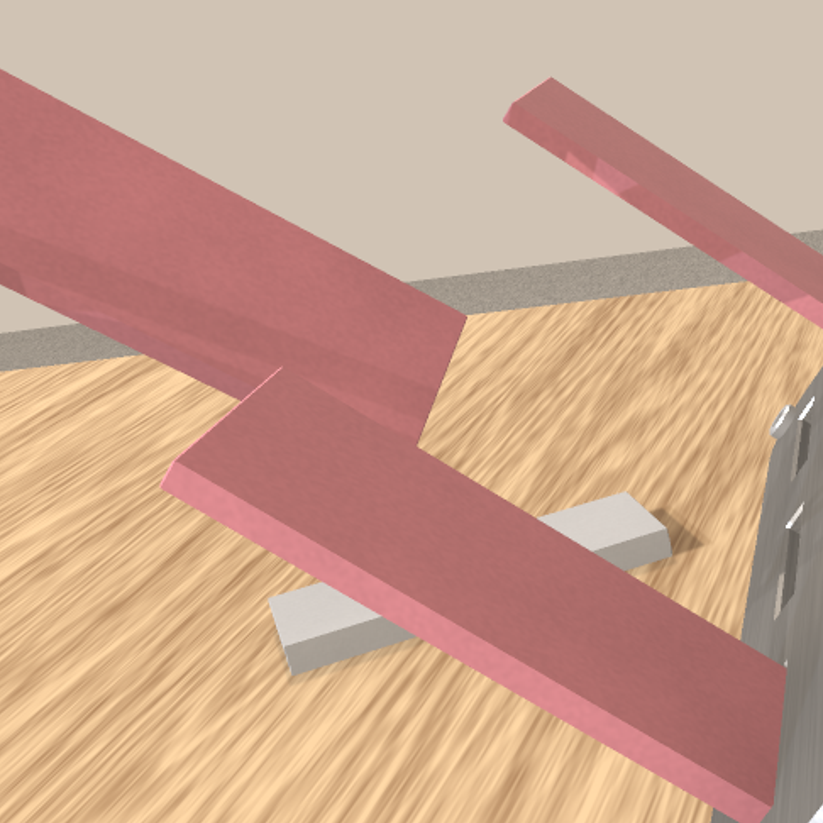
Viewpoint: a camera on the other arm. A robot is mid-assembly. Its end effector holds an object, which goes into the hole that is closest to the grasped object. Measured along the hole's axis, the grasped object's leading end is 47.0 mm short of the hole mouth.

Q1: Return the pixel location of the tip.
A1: (435, 393)
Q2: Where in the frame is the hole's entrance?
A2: (789, 558)
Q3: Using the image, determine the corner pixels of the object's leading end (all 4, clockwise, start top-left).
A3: (468, 316), (410, 463), (400, 478), (458, 331)
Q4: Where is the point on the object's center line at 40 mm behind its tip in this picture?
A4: (107, 227)
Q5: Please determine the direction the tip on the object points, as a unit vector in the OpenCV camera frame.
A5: [0.83, 0.44, 0.32]
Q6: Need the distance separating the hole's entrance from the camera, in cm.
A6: 19.8 cm
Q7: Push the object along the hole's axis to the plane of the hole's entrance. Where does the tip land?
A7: (766, 594)
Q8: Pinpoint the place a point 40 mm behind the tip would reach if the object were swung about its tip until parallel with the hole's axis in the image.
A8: (131, 208)
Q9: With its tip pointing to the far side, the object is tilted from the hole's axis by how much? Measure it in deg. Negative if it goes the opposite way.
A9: 9
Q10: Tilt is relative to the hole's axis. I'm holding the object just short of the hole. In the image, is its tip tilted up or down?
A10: Up
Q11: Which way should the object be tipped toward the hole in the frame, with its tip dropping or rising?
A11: dropping
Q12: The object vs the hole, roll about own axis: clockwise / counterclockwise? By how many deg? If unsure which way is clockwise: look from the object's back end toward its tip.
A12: Clockwise, 21°
